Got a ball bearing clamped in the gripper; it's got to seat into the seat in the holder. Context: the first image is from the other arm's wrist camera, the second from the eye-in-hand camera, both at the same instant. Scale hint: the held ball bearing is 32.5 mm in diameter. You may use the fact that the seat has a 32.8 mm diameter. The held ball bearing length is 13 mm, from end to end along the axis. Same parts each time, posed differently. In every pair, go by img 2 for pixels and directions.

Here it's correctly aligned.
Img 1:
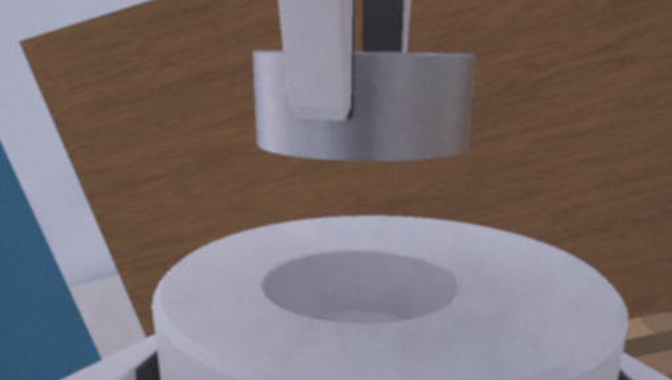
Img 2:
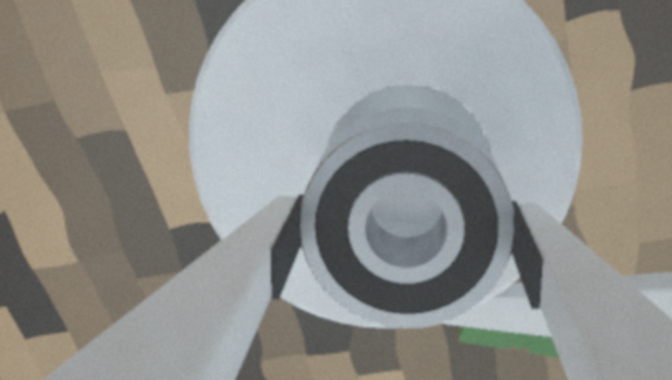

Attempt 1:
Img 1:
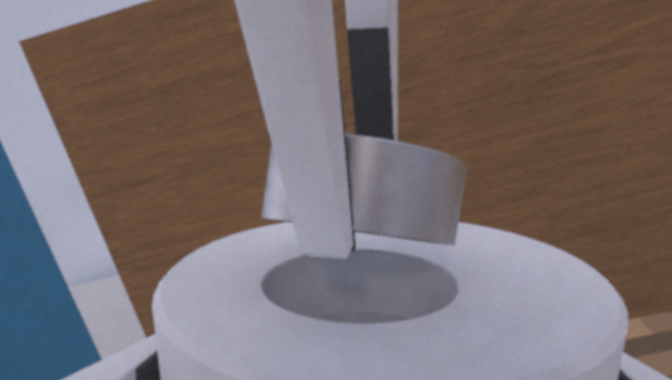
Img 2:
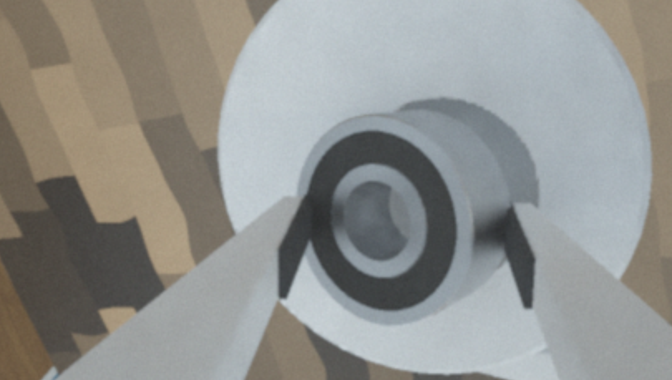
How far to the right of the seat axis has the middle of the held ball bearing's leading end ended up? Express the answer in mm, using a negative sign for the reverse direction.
-2
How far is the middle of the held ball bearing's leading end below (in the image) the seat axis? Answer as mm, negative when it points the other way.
1
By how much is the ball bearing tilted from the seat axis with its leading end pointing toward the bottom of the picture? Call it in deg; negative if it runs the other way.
3.6
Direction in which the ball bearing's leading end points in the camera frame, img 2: [0.57, -0.07, 0.82]

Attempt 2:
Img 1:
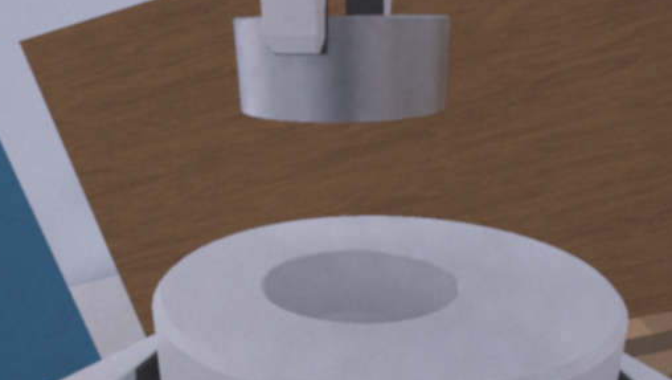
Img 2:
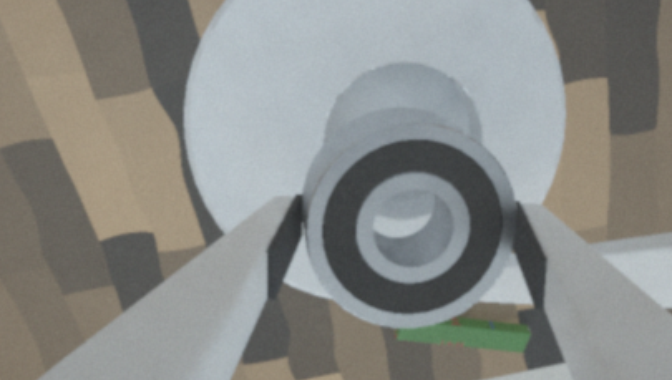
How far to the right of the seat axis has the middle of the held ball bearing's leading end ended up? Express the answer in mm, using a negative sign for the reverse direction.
-4
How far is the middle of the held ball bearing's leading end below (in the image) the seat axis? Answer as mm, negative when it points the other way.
4
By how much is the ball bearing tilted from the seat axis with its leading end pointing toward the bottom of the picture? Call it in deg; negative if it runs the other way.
-0.7
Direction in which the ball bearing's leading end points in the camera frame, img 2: [-0.13, -0.20, 0.97]

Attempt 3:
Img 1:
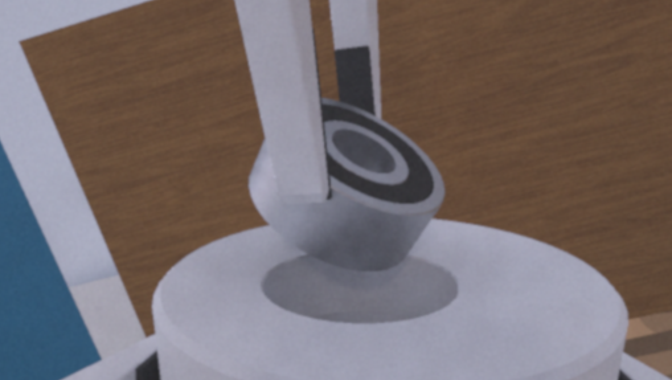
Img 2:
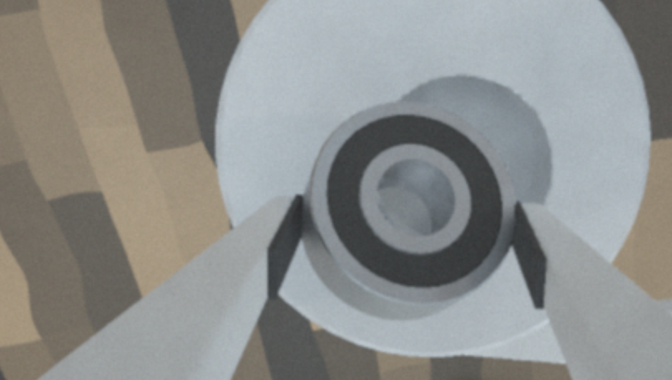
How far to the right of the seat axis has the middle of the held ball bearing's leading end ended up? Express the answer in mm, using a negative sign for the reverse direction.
-12
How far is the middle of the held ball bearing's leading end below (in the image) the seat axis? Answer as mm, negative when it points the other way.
8
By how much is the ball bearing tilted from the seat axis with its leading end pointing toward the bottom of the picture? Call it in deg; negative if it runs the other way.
28.5
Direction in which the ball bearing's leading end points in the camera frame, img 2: [-0.20, 0.41, 0.89]

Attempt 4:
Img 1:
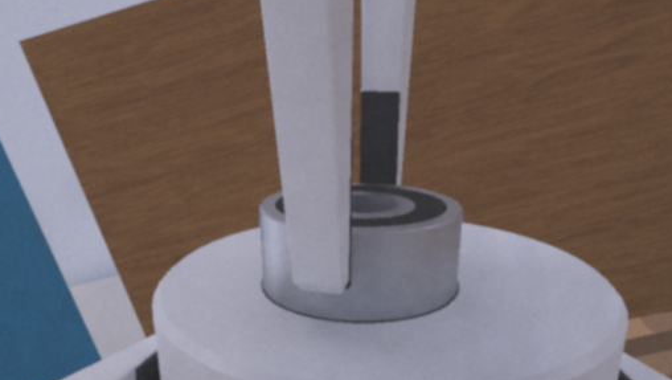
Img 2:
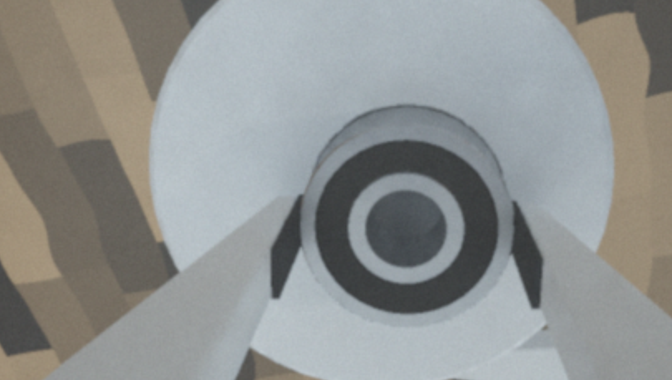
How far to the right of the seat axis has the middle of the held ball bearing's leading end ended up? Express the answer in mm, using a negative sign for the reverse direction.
0
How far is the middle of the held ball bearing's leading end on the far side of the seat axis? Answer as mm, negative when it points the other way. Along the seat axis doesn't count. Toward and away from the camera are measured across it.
0
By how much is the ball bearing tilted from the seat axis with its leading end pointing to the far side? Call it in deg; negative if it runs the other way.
0.0
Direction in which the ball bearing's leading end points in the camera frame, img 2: [0.07, -0.21, 0.98]

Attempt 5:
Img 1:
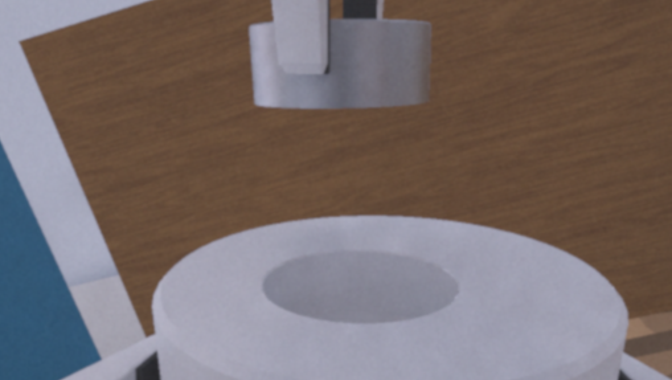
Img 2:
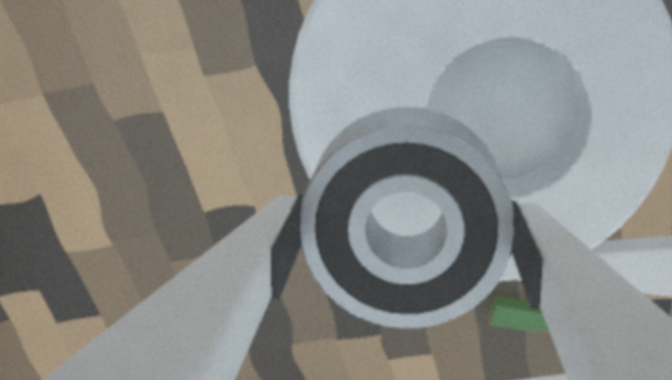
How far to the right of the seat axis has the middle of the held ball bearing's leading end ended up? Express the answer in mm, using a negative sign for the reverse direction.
-20
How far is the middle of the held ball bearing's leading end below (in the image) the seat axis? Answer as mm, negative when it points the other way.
9
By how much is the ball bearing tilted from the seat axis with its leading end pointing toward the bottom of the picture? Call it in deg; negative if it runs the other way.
-1.7
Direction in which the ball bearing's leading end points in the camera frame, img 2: [0.06, -0.24, 0.97]
